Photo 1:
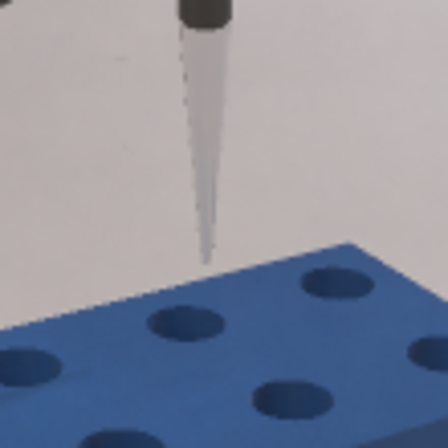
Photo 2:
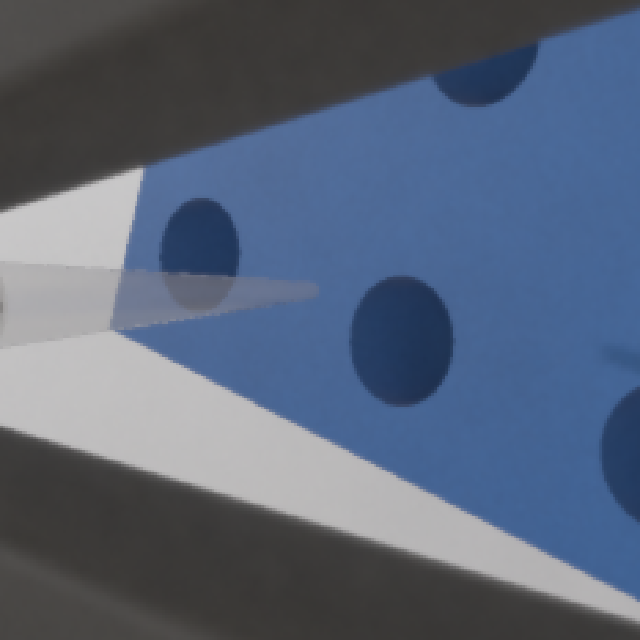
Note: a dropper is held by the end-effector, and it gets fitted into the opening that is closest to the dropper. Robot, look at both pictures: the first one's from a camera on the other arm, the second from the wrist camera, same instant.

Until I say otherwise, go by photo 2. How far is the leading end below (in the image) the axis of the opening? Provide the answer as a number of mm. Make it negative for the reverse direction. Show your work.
Leading end at (312, 290), opening at (400, 341)
Gap along the axis ≈ 11.9 mm
Pushed straight in, it lands at (409, 290)
Its miss has a component of 50.2 px toward the top of the picture
Scale that way ≈ 10.77 px/mm
Offset = 50.2 / 10.77 = 4.7 mm
So: -4.7

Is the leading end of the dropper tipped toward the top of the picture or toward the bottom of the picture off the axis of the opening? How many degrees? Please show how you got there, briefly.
Leading end at (312, 290)
30 mm back along its center line: (36, 303)
If it were straight, that would be at (40, 289)
The difference has a component of 13.2 px toward the bottom of the picture
At about 12.06 px/mm, that's 13.2 / 12.06 = 1.1 mm
Its rear end leans asin(1.1 / 30) = 2° that way, so its leading end points toward the top of the picture
So: 2 degrees up

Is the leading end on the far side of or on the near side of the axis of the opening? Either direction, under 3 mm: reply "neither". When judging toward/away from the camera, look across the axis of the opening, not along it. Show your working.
Photo 2: leading end at (312, 290), opening at (400, 341)
Photo 1: leading end at (206, 262), opening at (186, 323)
Let g be the gap along the axis, d the offset away from photo 2's camera, and s the offset downward in photo 2
s ≈ -4.7 mm
In photo 2 it looks 7.2 mm out along the axis: 0.68 g + 0.74 d + 0.01 s = 7.2
In photo 1 it looks 9.0 mm out along the axis: 0.9 g + 0.34 d + 0.28 s = 9.0
Solving: g = 11.9 mm, d = -1.1 mm
So: neither

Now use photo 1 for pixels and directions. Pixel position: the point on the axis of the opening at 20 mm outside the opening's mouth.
(187, 201)

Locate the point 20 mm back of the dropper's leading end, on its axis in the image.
(205, 131)

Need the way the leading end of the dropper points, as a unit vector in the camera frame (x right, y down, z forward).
[-0.03, 0.86, 0.51]

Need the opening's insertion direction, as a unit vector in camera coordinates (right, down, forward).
[-0.05, 0.84, 0.55]

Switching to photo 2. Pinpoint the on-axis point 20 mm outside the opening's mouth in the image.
(234, 343)

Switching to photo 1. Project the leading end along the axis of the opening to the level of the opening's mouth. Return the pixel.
(205, 334)

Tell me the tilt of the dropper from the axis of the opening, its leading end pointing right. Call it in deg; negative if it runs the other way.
1

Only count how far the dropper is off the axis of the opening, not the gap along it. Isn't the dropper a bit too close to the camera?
Yes

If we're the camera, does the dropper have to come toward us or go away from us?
away from us
